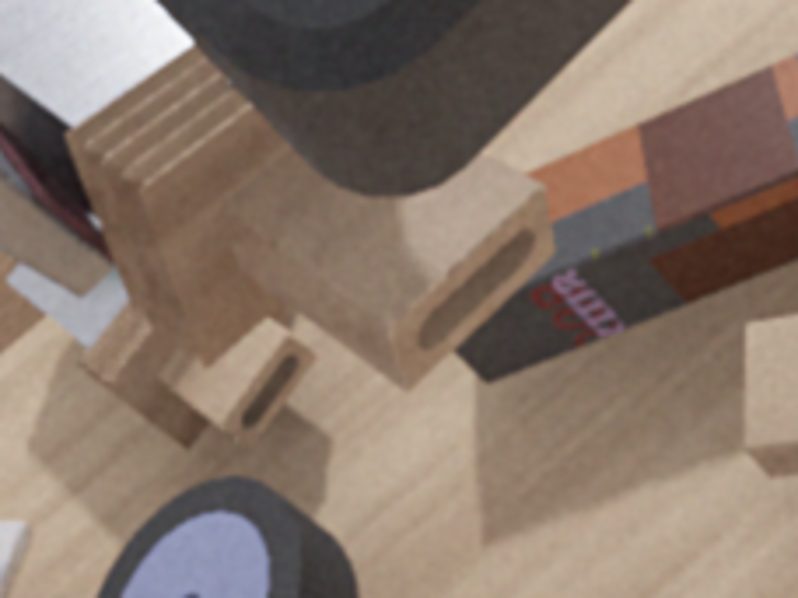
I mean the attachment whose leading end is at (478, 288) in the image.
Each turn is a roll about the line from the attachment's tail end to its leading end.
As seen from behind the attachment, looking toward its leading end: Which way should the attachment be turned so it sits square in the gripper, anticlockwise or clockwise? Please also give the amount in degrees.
clockwise, 19°
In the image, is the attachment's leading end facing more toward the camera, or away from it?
toward
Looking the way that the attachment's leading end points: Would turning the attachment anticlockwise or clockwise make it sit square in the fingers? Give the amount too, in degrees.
clockwise, 19°
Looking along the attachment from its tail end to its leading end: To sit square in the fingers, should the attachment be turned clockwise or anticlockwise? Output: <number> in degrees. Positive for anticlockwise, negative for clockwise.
-19
